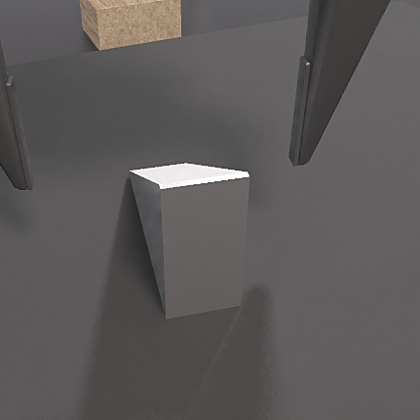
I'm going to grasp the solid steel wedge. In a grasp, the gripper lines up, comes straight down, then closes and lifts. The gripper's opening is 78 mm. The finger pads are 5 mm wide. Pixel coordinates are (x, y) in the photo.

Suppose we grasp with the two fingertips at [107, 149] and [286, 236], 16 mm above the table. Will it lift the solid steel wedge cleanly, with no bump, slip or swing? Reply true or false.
false
